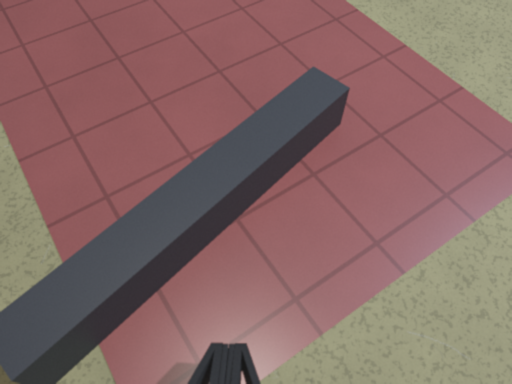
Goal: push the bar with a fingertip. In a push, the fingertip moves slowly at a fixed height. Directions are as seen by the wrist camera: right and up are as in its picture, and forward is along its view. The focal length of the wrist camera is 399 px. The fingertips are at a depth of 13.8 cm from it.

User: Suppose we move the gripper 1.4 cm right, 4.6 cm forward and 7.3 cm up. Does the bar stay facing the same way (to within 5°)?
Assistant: No.
